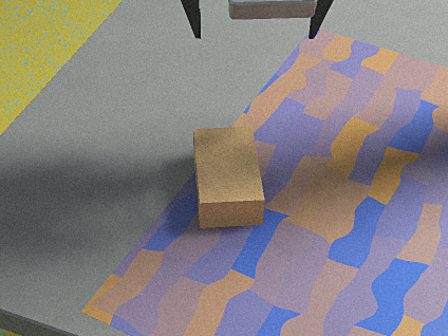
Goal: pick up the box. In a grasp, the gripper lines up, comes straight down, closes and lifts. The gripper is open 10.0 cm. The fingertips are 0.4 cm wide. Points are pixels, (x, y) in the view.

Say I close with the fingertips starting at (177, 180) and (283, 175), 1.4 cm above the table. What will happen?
It's held firmly, and lifts cleanly.
